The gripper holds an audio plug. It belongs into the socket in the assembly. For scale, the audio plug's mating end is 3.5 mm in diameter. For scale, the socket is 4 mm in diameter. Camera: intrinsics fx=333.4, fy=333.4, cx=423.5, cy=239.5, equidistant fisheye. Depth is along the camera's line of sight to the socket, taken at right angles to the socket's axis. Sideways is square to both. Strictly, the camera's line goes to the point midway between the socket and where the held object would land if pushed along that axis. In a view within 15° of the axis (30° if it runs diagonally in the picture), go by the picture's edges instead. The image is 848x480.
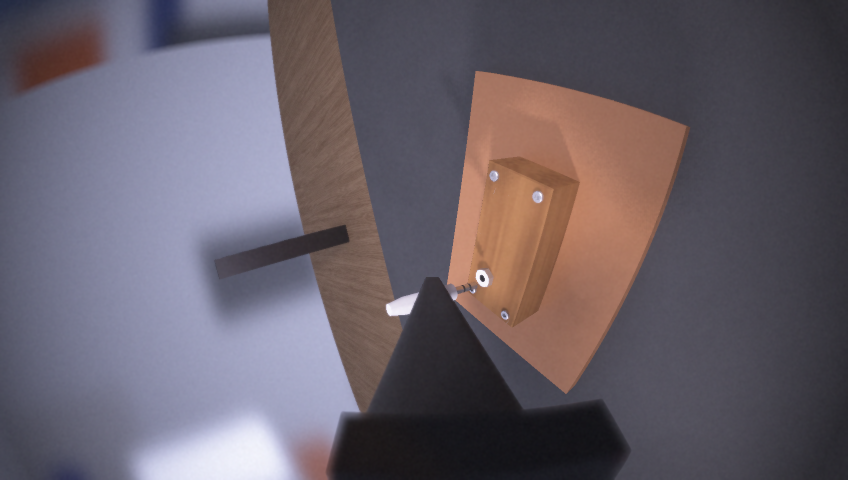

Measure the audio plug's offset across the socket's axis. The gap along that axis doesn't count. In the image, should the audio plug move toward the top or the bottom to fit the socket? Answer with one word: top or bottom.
top
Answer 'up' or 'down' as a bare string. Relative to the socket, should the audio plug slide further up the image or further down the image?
up
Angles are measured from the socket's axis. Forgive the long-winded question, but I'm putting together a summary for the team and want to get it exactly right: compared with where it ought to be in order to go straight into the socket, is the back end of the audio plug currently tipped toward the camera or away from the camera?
Away
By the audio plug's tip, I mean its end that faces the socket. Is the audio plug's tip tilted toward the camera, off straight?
Yes.
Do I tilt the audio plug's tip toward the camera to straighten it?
No.
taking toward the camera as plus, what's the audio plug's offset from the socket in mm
+2 mm
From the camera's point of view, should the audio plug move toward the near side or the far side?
Toward the far side.
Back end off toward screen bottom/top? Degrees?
Toward screen top, 6.3°
